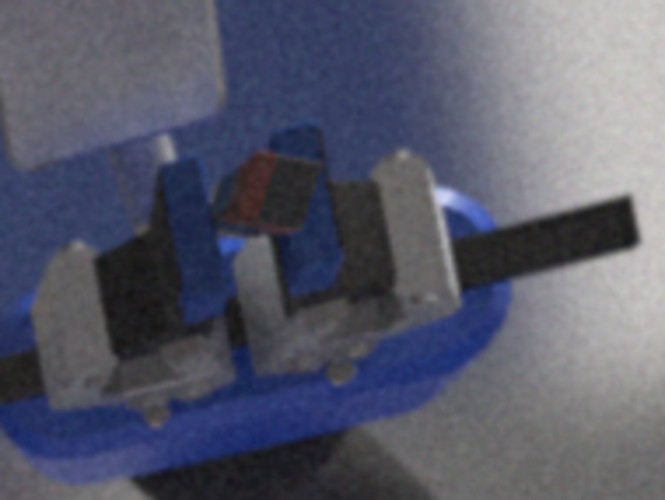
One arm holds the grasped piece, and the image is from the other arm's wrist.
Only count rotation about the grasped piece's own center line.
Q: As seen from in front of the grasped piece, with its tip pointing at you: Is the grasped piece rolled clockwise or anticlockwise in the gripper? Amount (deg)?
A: Clockwise, 26.9°
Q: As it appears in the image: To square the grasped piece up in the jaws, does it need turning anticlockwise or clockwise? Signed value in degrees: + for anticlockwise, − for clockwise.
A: 26.9
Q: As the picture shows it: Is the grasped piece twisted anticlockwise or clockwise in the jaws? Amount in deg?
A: Clockwise, 26.9°
